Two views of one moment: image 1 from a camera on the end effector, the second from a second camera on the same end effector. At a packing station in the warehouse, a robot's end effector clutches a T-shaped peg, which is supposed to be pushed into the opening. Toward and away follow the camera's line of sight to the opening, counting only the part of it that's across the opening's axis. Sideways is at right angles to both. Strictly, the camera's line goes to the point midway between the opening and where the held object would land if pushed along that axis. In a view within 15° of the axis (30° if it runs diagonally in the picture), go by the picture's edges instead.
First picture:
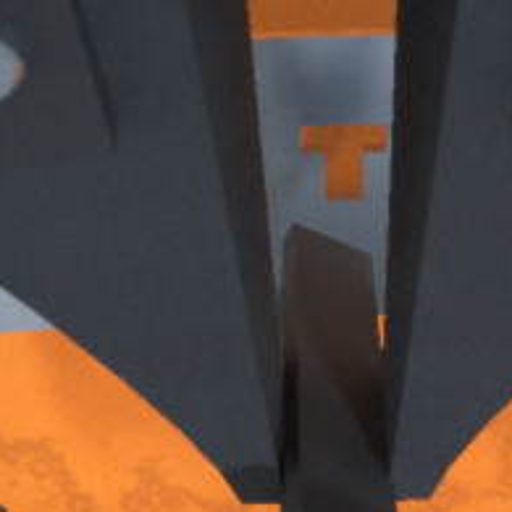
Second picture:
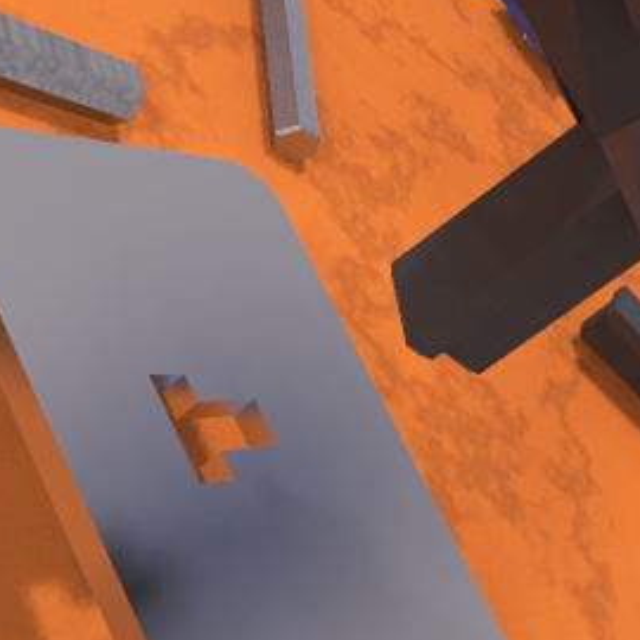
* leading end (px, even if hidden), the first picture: x=312, y=265
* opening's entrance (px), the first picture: x=344, y=163
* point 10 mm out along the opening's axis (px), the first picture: x=346, y=191
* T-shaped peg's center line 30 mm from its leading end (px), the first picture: x=319, y=437
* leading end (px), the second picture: x=432, y=335
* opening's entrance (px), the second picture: x=221, y=425
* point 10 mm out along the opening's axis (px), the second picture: x=288, y=369
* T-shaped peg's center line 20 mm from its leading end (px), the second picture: x=606, y=209
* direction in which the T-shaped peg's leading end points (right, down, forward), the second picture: [-0.80, 0.54, 0.25]
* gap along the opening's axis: 23.0 mm
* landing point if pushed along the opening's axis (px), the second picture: x=273, y=462
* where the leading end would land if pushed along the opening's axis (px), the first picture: x=312, y=191

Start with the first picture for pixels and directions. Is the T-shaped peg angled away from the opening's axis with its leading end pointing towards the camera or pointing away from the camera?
towards

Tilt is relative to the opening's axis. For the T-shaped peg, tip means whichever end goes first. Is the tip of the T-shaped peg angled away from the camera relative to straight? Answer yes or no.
no

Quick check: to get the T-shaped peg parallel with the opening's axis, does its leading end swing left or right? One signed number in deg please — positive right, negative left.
1.2

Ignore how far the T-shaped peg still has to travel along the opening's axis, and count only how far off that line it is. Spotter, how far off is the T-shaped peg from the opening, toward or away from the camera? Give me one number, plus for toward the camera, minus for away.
-4.3 mm

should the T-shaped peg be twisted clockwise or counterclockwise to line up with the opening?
counterclockwise

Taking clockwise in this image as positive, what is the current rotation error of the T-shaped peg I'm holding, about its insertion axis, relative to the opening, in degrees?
+29.6°
